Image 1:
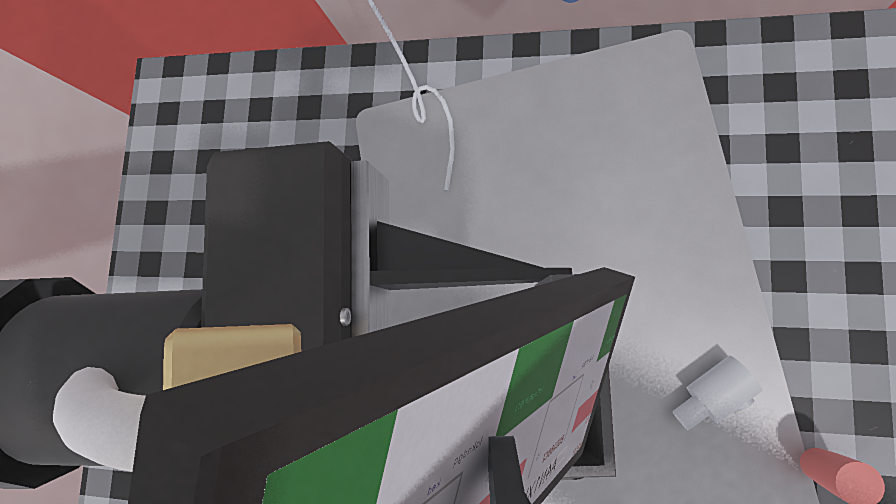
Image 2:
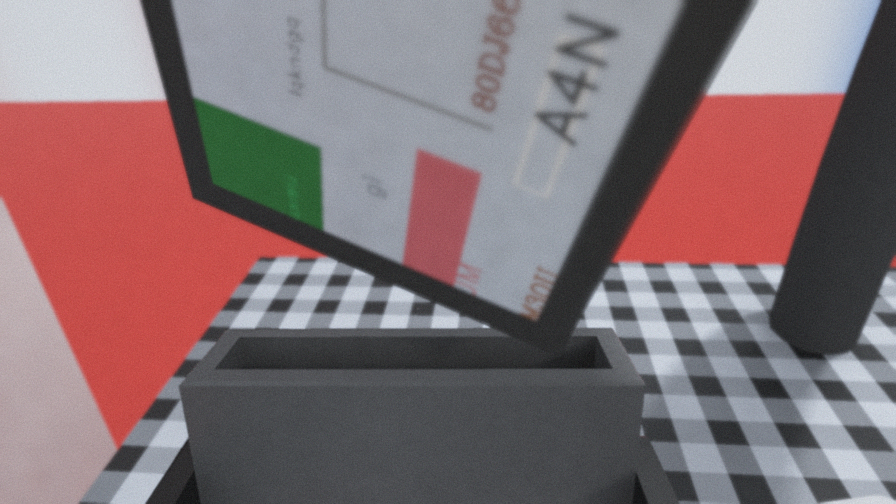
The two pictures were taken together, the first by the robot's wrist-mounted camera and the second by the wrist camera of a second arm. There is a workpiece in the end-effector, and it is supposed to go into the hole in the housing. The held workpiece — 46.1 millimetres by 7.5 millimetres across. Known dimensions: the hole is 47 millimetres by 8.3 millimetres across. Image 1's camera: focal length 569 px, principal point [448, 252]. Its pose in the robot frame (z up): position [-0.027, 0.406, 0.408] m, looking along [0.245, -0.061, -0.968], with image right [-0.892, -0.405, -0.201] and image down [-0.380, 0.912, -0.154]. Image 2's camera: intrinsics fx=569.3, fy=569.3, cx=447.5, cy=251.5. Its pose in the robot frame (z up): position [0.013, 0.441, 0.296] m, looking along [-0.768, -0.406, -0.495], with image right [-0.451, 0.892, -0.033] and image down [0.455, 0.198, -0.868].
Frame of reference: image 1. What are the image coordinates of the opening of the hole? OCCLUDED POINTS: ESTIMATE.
[582, 373]
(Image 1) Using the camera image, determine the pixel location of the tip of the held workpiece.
[593, 361]
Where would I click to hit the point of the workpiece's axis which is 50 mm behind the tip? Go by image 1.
[511, 426]
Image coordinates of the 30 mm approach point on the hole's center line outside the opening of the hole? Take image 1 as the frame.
[614, 382]
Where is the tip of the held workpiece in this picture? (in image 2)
[380, 255]
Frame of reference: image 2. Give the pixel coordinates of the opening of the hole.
[414, 352]
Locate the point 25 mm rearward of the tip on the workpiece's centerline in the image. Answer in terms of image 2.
[396, 64]
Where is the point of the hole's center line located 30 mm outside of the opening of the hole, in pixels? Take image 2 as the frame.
[405, 103]
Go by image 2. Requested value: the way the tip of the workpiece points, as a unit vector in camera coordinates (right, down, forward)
[-0.14, 0.65, 0.75]
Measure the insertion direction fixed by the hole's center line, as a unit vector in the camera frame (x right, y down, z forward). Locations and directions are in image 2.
[0.01, 0.95, 0.32]
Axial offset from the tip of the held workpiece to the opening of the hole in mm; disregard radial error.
12.7 mm
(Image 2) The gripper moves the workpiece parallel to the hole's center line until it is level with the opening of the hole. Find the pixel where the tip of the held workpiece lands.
[385, 351]
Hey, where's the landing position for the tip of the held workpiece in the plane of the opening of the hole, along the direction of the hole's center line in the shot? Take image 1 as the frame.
[582, 359]
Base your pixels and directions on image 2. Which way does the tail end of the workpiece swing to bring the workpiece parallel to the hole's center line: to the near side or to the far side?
far side
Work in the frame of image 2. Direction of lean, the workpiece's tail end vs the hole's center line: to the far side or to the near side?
near side
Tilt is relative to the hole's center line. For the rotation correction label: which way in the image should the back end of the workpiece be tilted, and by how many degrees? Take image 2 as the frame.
Left, 6°
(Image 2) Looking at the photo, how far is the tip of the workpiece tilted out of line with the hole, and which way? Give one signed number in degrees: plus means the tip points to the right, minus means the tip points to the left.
-6°
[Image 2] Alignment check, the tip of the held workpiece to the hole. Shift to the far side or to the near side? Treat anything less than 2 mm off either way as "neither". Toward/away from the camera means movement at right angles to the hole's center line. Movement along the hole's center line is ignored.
neither
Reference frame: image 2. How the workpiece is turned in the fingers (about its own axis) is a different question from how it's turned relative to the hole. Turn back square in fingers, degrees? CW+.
-17°
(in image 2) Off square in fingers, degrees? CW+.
+17°
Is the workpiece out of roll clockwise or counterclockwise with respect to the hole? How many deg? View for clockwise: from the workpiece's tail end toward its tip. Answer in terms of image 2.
clockwise, 20 deg
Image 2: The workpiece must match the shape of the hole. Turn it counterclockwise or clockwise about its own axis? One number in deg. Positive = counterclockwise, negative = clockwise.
20
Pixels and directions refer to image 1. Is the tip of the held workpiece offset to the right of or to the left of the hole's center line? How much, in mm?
0.0 mm
